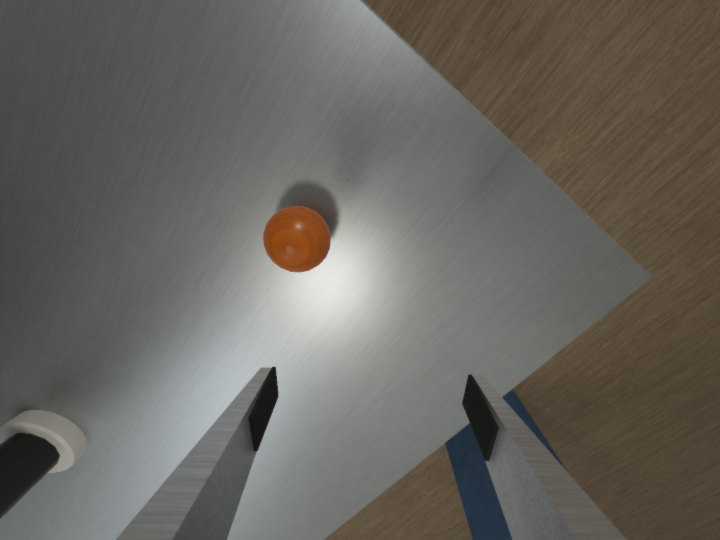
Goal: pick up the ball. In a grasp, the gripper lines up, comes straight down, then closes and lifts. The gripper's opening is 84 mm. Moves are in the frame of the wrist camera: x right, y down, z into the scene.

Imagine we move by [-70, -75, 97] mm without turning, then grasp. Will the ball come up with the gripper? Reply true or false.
true

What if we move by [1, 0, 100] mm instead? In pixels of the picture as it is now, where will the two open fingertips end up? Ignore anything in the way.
[316, 331] and [418, 334]

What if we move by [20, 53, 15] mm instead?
[325, 474] and [492, 481]

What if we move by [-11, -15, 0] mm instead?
[252, 348] and [439, 355]

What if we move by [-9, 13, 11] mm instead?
[267, 398] and [438, 405]

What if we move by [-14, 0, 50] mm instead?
[279, 348] and [411, 353]

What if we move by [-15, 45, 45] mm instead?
[275, 425] and [411, 430]

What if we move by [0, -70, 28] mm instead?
[293, 234] and [445, 239]

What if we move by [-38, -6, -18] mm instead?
[165, 384] and [383, 393]
